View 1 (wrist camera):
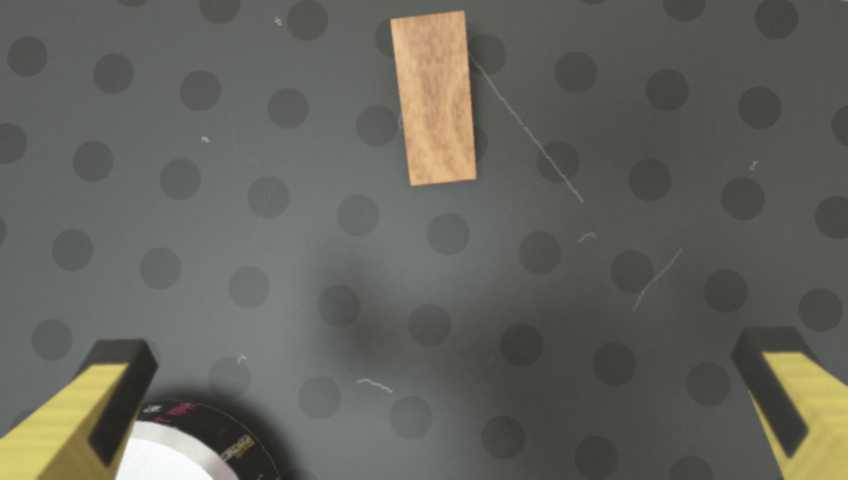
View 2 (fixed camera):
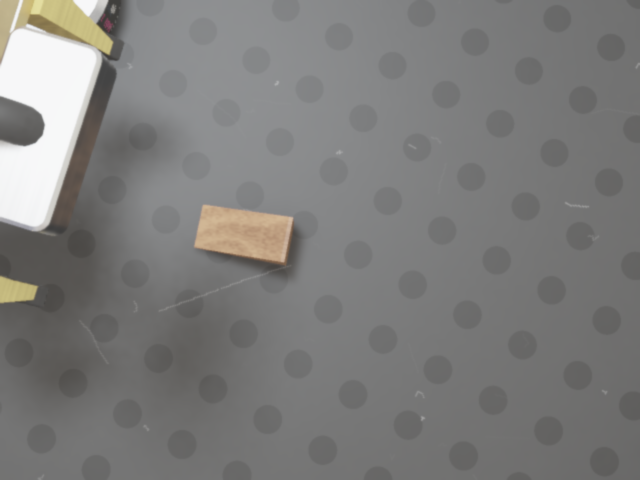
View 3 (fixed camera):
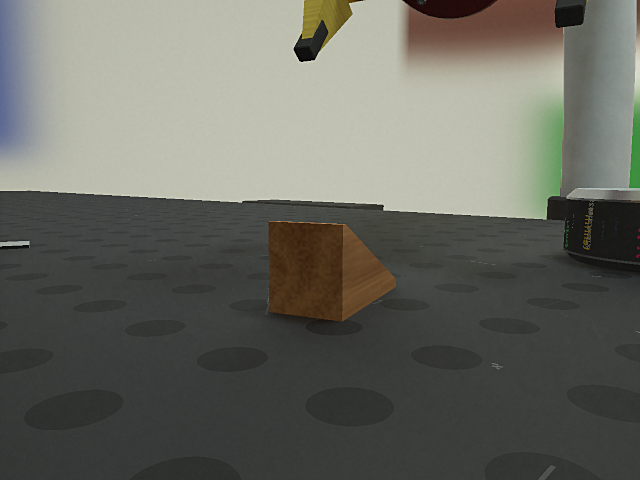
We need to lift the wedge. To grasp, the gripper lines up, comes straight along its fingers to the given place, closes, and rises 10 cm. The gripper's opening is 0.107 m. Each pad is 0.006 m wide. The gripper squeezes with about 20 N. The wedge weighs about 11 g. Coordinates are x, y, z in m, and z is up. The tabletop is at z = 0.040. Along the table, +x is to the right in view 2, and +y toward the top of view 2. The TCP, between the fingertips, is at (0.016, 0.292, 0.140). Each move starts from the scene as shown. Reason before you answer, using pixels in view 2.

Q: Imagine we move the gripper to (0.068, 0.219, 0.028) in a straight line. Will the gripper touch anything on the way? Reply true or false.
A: Path of the gripper's tip: (79, 172) to (218, 333)
Height above the table: 0.100 m to -0.012 m
After 0.115 m, a finger hits the wedge at (219, 207).
Answer: true

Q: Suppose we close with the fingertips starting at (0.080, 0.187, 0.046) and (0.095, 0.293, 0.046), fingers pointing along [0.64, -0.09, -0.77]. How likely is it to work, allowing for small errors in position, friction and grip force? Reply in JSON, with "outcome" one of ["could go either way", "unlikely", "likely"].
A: Open fingertips: (235, 393) and (266, 198)
Their height above the table: 0.006 m
Way in: clear.
The fingers overlap it by 0.014 m from their tips.
Width at the pads: 0.023 m
Once gripped, the pads press on it head-on.
Weight: about 11 g
Center of mass: (255, 236)
The pads can hold that.
Answer: {"outcome": "likely"}
